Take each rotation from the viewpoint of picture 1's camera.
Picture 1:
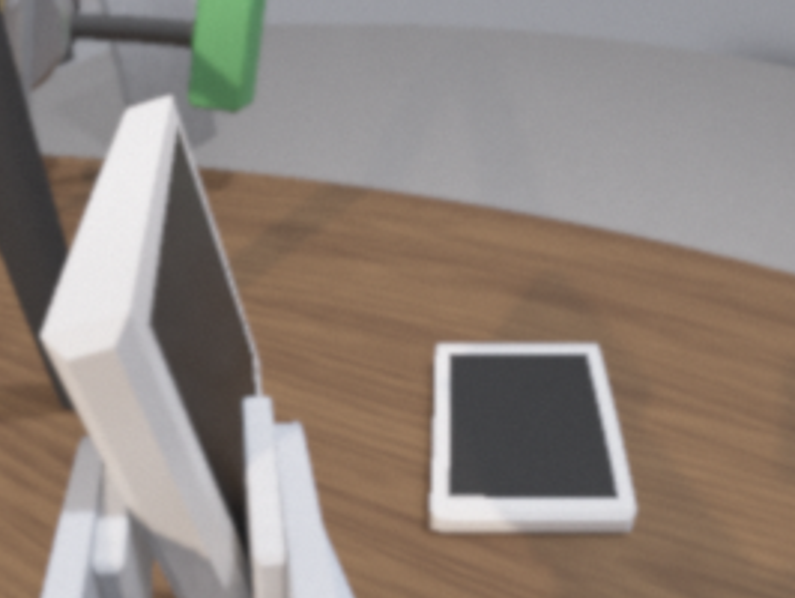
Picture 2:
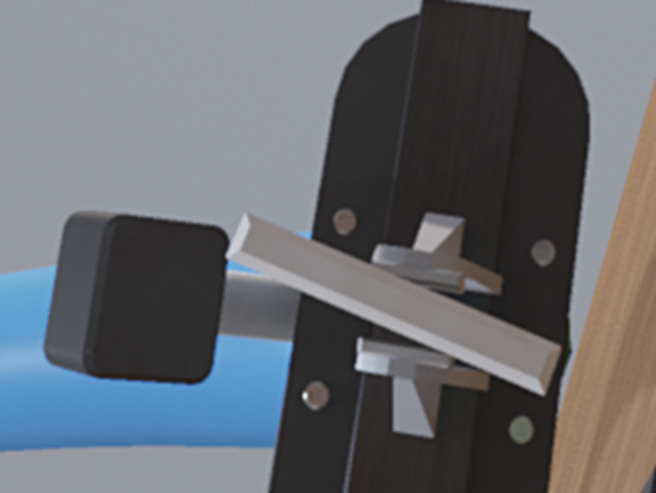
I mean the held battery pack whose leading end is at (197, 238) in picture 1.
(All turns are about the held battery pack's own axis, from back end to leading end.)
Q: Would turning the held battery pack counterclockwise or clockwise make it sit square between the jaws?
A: clockwise
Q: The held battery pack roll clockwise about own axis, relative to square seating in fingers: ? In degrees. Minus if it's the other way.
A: -13
